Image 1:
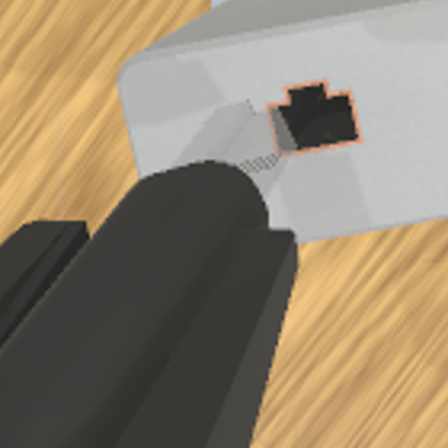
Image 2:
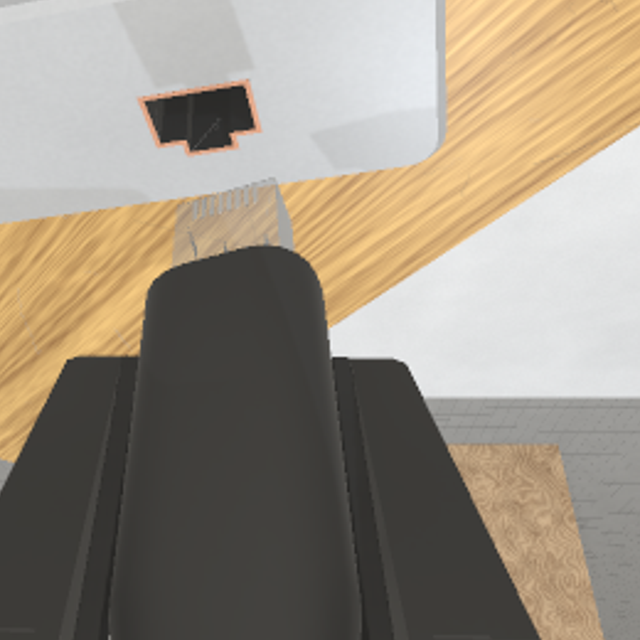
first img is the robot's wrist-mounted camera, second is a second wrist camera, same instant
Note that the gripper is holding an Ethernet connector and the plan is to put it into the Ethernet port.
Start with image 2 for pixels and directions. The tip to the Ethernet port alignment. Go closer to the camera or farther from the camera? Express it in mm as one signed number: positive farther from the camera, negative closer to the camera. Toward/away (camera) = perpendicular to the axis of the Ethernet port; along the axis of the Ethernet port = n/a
-3

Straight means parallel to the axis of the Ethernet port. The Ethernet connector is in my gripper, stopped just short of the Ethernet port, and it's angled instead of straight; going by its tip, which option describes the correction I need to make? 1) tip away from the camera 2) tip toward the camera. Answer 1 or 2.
2

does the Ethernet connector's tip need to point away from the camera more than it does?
no

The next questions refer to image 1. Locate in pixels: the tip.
(250, 136)

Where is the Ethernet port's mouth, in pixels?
(314, 123)

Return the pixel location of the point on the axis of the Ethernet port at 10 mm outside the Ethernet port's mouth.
(288, 150)

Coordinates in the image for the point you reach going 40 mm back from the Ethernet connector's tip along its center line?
(87, 371)

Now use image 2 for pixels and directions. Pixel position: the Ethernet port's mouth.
(200, 115)

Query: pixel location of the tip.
(234, 212)

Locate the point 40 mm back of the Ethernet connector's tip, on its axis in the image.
(235, 514)

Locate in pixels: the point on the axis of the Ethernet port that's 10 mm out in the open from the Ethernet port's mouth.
(198, 176)

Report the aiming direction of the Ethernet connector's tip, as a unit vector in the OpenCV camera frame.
[0.01, -0.67, 0.75]

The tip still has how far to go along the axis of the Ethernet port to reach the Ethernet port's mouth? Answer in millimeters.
13 mm

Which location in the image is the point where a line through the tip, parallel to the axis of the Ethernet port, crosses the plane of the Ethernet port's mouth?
(235, 133)

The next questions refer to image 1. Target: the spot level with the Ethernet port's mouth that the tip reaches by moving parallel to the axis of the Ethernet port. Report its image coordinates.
(286, 103)

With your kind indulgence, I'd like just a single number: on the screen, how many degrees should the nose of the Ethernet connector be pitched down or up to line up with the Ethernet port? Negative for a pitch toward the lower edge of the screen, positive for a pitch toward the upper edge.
-13°

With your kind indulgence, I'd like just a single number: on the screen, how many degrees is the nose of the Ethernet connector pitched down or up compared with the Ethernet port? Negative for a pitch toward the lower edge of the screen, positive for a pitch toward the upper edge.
+13°

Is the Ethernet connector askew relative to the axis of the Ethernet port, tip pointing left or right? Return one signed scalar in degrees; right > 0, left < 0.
1

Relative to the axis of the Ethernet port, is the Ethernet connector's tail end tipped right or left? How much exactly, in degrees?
Left, 1°
